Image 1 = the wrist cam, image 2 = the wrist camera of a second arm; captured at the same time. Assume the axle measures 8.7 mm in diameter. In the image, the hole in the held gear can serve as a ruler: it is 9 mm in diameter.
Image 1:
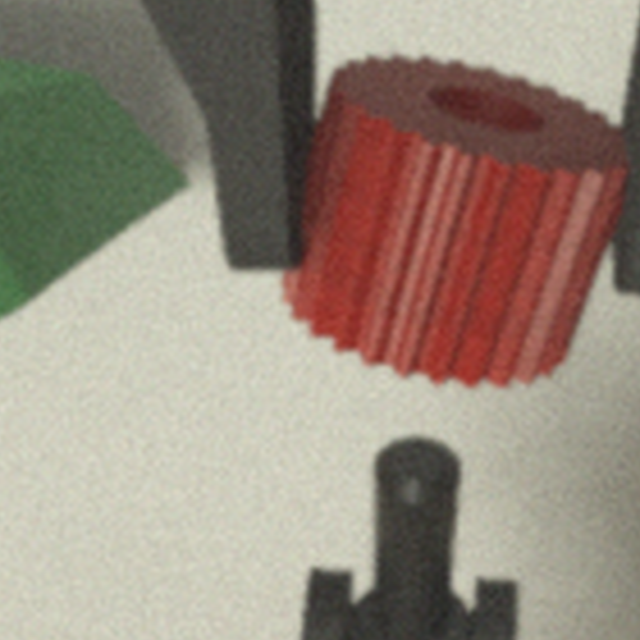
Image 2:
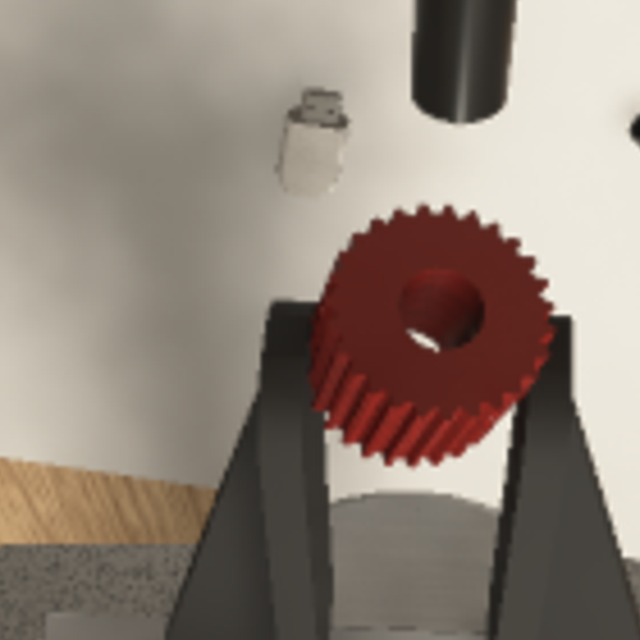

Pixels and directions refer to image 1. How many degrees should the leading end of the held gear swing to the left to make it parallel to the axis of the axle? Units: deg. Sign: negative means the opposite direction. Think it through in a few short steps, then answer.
Leading end at (426, 312)
10 mm back along its center line: (457, 207)
If it were straight, that would be at (430, 224)
The difference has a component of 26.4 px to the right
At about 13.19 px/mm, that's 26.4 / 13.19 = 2.0 mm
Its back end leans asin(2.0 / 10) = 12° that way, so its leading end points to the left
Final answer: -12

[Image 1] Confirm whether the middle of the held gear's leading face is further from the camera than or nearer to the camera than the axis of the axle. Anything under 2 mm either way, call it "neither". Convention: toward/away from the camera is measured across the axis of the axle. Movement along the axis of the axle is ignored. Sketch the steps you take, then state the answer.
Image 1: leading end at (426, 312), axle at (417, 458)
Image 2: leading end at (442, 308), axle at (458, 104)
Let g be the gap along the axis, d the offset away from image 1's camera, and s the offset to the right in image 1
s ≈ 0.2 mm
In image 1 it looks 12.3 mm out along the axis: 0.63 g + 0.77 d = 12.3
In image 2 it looks 20.9 mm out along the axis: 0.75 g - 0.66 d - 0.02 s = 20.9
Solving: g = 24.4 mm, d = -4.0 mm
Final answer: Nearer

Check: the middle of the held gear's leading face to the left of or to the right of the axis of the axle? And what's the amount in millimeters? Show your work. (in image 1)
Leading end at (426, 312), axle at (417, 458)
Gap along the axis ≈ 24.3 mm
Pushed straight on, it lands at (418, 491)
Its miss has a component of 1.6 px to the right
Scale that way ≈ 10.52 px/mm
Offset = 1.6 / 10.52 = 0.2 mm
Final answer: 0.2 mm right

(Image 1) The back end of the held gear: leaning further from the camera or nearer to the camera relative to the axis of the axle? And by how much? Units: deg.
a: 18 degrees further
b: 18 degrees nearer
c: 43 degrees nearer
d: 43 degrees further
a
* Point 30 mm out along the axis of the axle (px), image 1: (428, 230)
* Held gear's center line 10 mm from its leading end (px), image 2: (422, 341)
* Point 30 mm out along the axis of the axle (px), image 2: (444, 314)
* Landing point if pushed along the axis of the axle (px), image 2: (453, 133)

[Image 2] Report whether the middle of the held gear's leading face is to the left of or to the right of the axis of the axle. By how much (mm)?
0.3 mm left
